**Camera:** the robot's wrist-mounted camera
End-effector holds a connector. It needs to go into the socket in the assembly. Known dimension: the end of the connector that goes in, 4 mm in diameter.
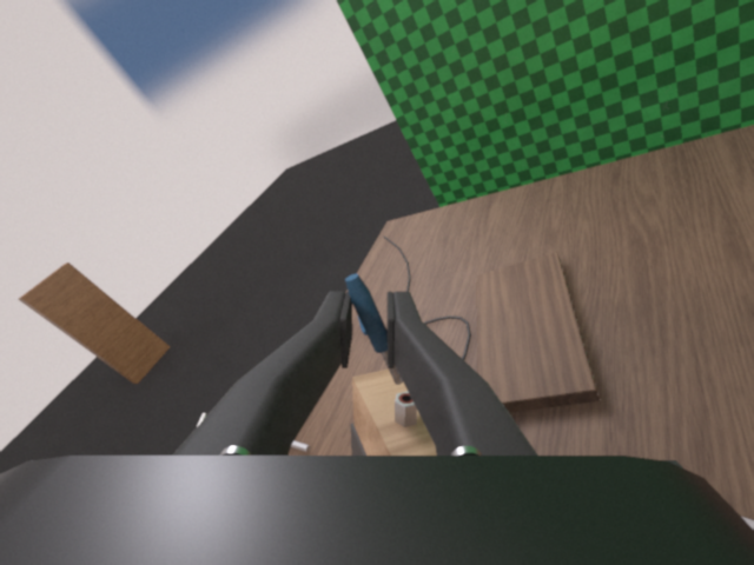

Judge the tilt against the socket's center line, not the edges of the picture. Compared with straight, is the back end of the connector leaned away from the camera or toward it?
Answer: Toward the camera
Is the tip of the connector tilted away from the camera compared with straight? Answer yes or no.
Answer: yes
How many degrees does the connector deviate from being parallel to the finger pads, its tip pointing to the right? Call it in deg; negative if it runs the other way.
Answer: +21
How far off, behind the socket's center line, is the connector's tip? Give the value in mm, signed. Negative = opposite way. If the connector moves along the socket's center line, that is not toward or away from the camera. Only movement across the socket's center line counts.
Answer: -0.7
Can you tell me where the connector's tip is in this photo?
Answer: (399, 382)
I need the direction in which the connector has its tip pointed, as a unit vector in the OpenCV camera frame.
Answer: [0.36, 0.85, 0.37]
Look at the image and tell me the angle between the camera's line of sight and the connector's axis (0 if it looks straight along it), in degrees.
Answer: 54
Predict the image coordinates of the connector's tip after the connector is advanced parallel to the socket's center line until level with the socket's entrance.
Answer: (399, 399)
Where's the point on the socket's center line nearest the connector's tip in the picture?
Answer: (407, 381)
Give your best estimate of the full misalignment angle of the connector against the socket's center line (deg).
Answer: 21
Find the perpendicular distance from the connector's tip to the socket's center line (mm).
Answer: 3.0
